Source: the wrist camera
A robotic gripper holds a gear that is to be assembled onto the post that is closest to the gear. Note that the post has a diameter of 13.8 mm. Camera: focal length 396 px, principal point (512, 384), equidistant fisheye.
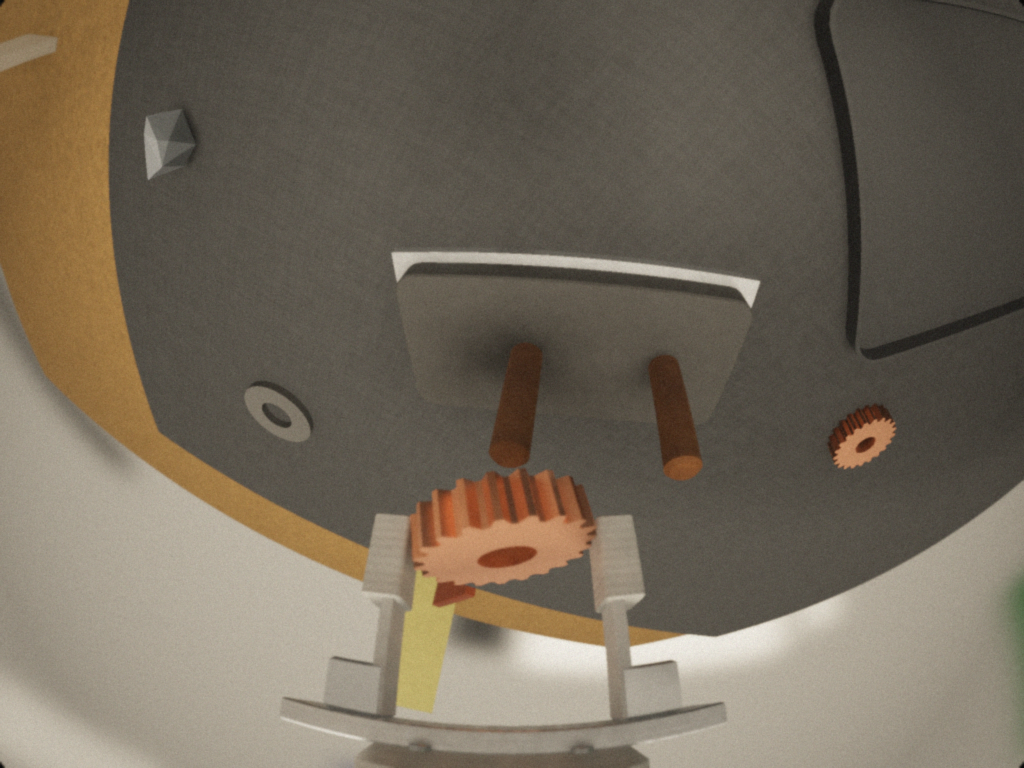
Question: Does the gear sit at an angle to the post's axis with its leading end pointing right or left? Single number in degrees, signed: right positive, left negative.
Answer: -18

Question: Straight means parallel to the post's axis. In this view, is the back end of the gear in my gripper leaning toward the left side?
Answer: No

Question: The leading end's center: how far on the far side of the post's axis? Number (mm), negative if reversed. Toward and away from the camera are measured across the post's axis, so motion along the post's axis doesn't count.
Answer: -2.7

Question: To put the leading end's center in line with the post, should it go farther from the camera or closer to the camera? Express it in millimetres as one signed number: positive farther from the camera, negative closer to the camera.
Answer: 2.7
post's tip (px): (508, 459)
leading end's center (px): (499, 516)
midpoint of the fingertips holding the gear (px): (503, 530)
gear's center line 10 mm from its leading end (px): (505, 548)
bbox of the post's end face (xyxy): [492, 449, 523, 468]
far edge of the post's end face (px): (506, 467)
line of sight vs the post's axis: 55 degrees
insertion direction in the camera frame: [0.14, -0.68, 0.72]
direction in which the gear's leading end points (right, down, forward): [-0.18, -0.70, 0.69]

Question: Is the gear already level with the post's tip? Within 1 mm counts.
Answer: no
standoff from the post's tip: 22.9 mm
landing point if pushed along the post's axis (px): (510, 454)
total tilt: 18 degrees
